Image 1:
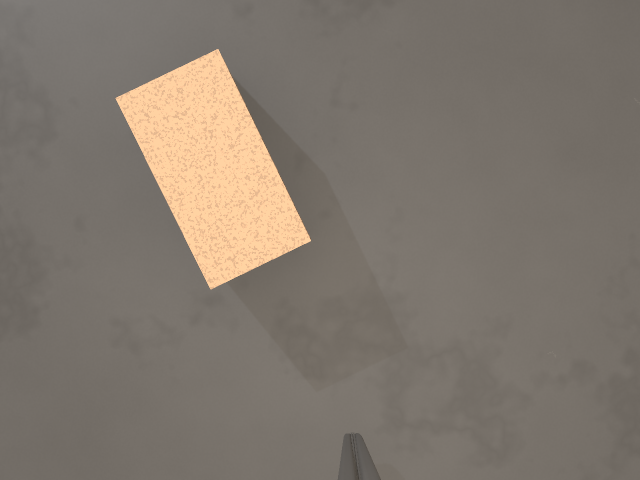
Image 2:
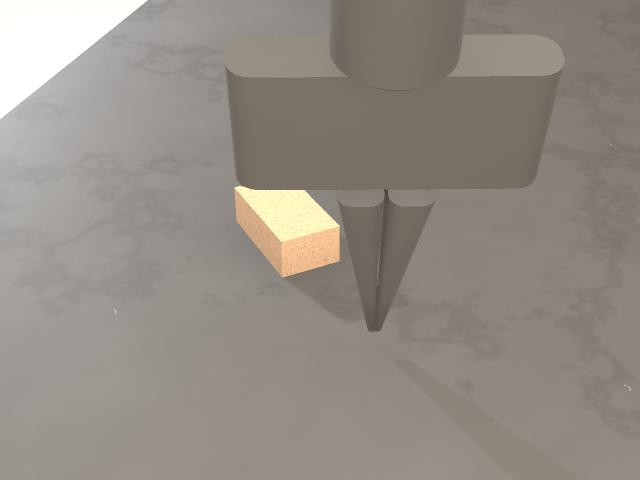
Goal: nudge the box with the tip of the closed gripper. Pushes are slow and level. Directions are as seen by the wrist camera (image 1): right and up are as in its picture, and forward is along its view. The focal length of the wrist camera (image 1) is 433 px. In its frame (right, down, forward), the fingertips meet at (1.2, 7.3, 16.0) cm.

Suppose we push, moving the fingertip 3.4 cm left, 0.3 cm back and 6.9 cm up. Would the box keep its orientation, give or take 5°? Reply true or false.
true

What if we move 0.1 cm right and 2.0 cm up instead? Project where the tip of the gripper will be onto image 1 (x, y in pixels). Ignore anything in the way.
(356, 384)

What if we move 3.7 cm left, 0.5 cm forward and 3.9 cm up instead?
(254, 328)
